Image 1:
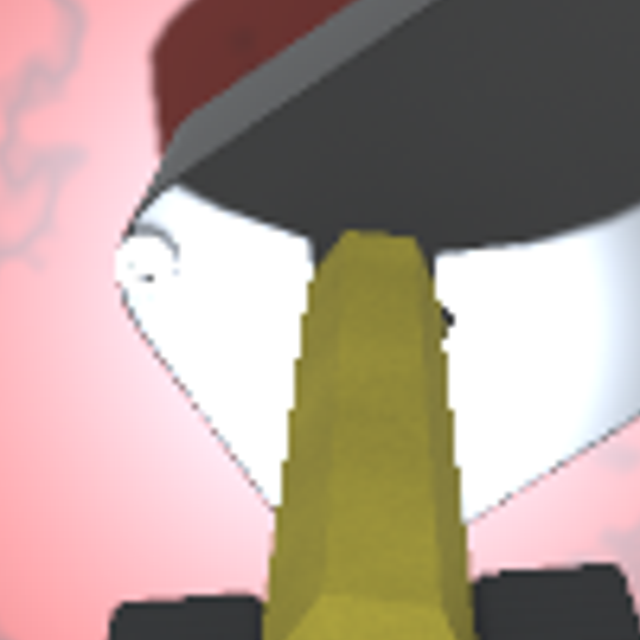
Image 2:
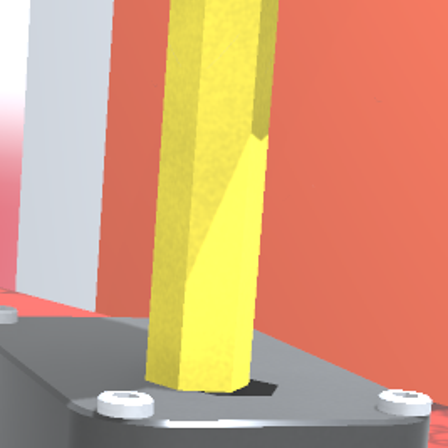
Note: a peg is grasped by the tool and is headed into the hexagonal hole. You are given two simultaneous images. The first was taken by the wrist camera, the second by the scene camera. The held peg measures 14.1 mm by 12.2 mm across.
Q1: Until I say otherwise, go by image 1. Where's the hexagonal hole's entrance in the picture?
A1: (382, 325)
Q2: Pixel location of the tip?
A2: (373, 291)
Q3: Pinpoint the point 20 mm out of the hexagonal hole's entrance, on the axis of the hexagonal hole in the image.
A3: (382, 385)
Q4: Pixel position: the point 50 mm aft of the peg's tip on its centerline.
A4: (371, 457)
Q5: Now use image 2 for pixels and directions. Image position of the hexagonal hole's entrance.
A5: (225, 385)
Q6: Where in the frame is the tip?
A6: (197, 382)
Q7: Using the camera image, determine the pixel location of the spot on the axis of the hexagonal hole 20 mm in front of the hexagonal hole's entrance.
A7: (236, 237)
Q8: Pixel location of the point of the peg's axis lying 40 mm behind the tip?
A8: (219, 80)
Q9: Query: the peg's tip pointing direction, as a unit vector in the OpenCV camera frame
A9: [-0.07, 0.98, 0.19]
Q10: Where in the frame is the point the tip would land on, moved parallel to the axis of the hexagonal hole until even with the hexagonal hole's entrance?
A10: (197, 383)
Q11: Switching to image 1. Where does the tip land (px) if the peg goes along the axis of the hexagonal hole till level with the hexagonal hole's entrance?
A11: (373, 291)
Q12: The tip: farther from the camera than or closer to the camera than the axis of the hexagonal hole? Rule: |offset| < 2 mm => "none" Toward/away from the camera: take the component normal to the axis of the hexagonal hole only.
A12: closer
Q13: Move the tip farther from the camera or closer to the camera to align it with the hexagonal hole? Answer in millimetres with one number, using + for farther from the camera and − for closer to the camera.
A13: 4
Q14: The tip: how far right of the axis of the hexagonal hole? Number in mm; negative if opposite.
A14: -1
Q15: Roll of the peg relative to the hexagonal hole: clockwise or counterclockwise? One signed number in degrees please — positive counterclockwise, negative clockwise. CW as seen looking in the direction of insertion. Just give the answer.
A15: -11
